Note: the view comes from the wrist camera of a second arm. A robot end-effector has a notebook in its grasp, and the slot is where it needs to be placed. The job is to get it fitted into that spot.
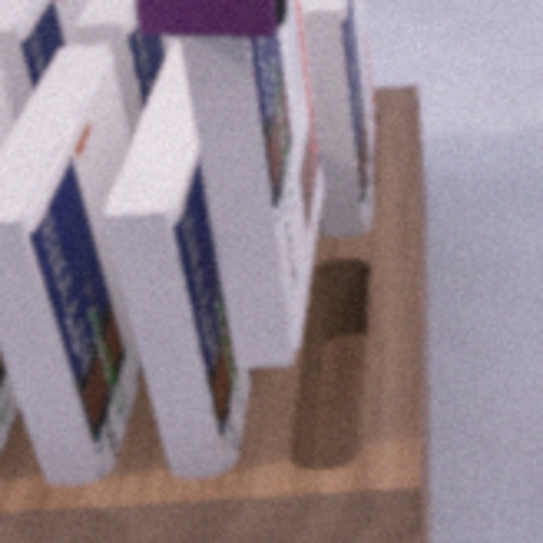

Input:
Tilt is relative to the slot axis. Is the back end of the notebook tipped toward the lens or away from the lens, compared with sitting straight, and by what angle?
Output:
Away from the lens, 3°
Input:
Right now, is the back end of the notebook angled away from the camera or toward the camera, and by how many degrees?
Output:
Away from the camera, 3 degrees
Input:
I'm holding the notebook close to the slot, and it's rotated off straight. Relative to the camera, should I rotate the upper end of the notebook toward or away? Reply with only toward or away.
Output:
toward
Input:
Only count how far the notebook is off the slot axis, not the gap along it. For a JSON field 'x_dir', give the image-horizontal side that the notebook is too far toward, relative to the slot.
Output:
left
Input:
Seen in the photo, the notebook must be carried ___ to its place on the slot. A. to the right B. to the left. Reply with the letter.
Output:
A
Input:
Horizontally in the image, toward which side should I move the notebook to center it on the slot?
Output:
The right.
